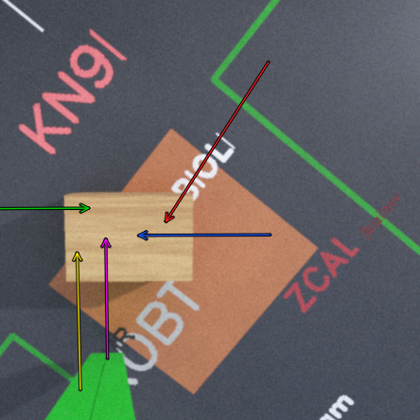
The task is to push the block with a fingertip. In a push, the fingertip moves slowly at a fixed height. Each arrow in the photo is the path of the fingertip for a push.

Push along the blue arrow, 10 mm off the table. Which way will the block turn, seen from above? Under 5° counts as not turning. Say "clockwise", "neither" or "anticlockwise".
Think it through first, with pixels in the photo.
The push goes from (270, 234) to (139, 235).
In the photo, it goes mostly left.
The center of mass is at (129, 234).
The push's line passes through the center of mass.
Pushing left, through the center of mass, slides it with almost no turn.
Answer: neither
